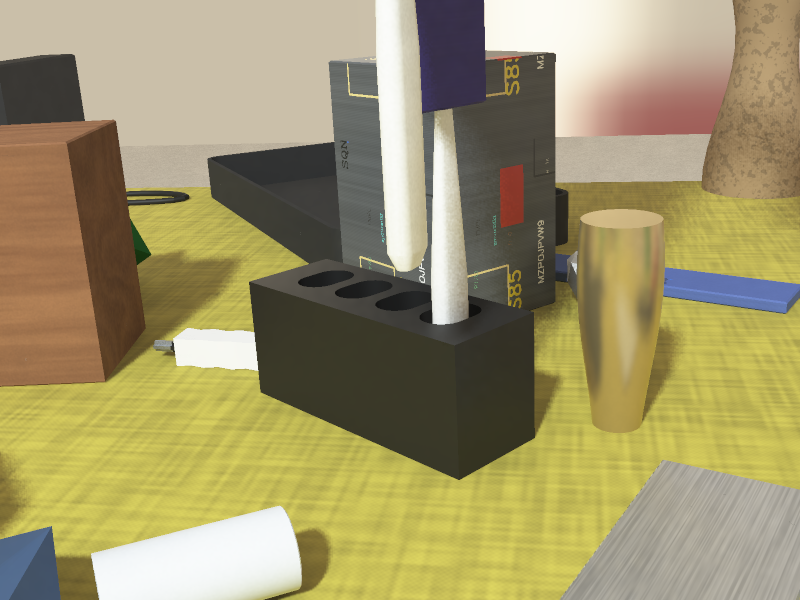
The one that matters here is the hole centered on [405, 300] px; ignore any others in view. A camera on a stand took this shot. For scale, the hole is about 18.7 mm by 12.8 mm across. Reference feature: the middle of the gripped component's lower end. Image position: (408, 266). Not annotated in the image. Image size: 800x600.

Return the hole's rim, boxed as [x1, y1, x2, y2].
[375, 291, 435, 310]
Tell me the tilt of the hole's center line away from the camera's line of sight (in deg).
72 degrees
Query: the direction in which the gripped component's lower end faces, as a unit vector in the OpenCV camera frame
[0.05, 0.95, 0.32]
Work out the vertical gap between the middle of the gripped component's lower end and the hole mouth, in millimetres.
27.9 mm
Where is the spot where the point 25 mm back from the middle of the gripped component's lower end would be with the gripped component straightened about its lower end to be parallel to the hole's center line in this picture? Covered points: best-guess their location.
(402, 149)
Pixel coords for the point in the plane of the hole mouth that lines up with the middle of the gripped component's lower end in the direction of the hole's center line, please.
(414, 387)
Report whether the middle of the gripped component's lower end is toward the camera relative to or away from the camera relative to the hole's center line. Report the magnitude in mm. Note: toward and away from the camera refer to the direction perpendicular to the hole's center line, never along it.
toward, 61.1 mm
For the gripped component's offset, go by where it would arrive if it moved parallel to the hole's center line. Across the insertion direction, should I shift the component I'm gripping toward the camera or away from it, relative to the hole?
I should shift it away from the camera.
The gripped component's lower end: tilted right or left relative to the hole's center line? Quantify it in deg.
0 degrees
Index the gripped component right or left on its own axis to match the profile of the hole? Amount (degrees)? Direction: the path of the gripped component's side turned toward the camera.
left, 17 degrees
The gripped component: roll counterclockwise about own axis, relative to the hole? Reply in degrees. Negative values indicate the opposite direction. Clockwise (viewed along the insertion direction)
17
